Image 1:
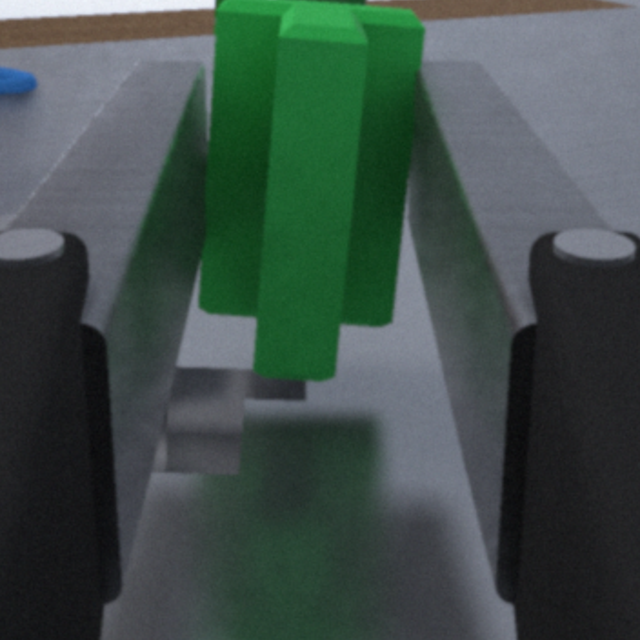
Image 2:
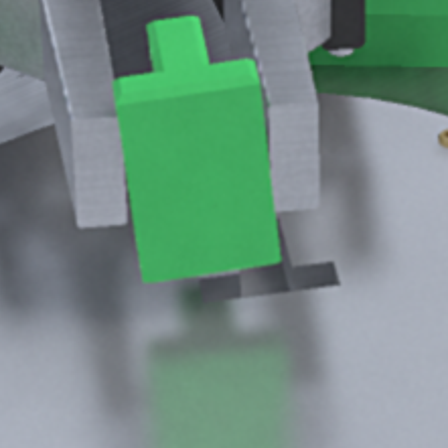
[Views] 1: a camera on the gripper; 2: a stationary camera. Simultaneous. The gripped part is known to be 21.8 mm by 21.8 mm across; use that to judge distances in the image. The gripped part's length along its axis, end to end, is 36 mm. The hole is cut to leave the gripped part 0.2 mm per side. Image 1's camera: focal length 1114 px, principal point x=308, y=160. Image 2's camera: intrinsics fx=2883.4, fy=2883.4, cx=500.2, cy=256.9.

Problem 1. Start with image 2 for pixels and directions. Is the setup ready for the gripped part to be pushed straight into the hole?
Not yet. Tilt the gripped part's rear end 2° to the right and 2° further from the camera, pivoting on its tip. Move the gripped part 9 mm to the right and 5 mm further from the camera. Then guide it straight in.
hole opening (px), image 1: x=203, y=415
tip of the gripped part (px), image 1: x=294, y=340
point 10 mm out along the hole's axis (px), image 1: x=204, y=330
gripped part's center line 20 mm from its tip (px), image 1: x=309, y=162
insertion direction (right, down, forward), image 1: [-0.04, 0.96, 0.28]
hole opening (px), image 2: x=262, y=256
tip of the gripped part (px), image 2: x=205, y=238
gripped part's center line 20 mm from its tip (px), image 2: x=190, y=135
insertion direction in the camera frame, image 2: [0.01, 0.83, 0.56]
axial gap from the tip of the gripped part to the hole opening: 7 mm
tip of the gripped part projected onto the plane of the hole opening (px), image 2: x=208, y=276
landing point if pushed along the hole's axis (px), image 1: x=291, y=401
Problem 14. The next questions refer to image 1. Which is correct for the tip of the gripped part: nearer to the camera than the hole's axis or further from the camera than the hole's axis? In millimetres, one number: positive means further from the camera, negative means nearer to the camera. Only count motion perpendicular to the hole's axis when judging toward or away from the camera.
4
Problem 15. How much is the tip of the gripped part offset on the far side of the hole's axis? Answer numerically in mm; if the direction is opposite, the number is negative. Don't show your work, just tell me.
4
